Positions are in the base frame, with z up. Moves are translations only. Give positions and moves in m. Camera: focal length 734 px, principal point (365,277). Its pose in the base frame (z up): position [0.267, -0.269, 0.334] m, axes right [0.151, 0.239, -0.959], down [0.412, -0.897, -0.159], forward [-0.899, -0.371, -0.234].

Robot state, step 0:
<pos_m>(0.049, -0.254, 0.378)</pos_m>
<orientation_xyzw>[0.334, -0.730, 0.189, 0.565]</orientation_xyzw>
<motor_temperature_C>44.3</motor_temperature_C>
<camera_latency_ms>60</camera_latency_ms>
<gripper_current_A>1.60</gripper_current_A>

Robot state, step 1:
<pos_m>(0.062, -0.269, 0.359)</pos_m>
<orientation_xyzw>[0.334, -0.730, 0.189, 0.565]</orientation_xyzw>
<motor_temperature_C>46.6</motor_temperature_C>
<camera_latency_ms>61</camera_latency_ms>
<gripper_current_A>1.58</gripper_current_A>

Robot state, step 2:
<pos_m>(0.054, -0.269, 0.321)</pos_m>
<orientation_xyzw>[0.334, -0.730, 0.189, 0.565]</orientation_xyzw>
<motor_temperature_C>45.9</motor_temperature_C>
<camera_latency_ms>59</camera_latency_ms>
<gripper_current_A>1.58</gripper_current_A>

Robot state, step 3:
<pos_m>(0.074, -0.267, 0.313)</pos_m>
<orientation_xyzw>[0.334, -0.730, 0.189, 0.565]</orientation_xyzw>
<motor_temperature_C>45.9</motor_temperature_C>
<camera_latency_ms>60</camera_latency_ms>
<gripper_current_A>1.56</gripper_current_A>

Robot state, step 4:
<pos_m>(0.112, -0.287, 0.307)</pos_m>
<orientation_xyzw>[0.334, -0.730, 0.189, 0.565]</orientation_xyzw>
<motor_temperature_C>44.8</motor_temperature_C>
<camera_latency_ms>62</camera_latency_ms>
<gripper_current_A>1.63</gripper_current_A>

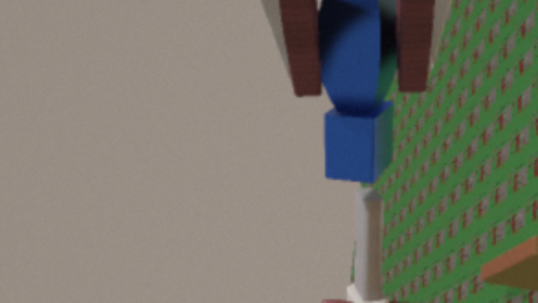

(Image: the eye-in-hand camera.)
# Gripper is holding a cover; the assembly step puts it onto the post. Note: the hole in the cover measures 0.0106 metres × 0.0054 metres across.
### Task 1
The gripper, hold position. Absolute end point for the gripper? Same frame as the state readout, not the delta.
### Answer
(0.112, -0.287, 0.307)
